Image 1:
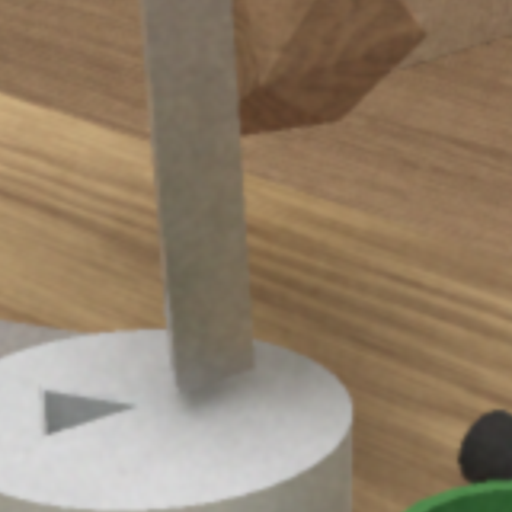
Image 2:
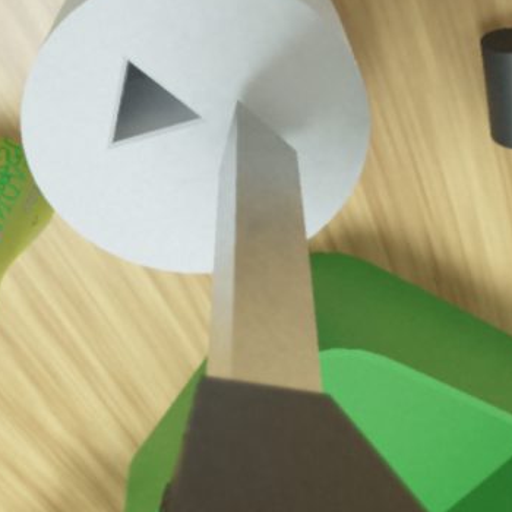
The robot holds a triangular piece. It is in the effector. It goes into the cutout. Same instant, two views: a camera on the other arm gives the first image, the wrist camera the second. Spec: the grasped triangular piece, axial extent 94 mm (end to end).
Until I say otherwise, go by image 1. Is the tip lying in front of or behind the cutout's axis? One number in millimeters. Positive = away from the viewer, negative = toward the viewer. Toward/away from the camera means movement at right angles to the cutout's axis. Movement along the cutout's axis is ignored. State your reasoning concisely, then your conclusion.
Image 1: tip at (200, 374), cutout at (77, 406)
Image 2: tip at (251, 140), cutout at (146, 109)
Let g be the gap along the axis, d the offset away from image 1's camera, and s the offset to the right in image 1
s ≈ 19.4 mm
In image 1 it looks 3.8 mm out along the axis: 0.91 g + 0.42 d - 0.01 s = 3.8
In image 2 it looks 2.6 mm out along the axis: 0.45 g - 0.89 d + 0.07 s = 2.6
Solving: g = 4.1 mm, d = 0.7 mm
So: +0.7

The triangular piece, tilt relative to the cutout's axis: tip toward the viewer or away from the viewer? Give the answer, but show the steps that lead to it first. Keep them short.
Tip at (200, 374)
50 mm back along its center line: (175, 51)
If it were straight, that would be at (189, 53)
The difference has a component of 3.6 px away from the viewer
At about 1.91 px/mm, that's 3.6 / 1.91 = 1.9 mm
Its rear end leans asin(1.9 / 50) = 2° that way, so its tip points toward the viewer
So: Toward
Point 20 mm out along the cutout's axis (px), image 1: (69, 286)
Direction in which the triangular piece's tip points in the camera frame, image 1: [0.08, 0.88, 0.47]
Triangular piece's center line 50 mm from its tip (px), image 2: (252, 307)
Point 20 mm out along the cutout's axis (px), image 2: (138, 163)
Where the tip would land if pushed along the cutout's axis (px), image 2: (250, 130)
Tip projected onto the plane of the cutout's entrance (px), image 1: (201, 398)

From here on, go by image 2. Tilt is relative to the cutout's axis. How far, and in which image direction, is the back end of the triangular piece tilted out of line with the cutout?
2° to the left

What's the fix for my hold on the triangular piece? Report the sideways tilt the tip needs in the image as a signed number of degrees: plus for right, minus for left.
-2°
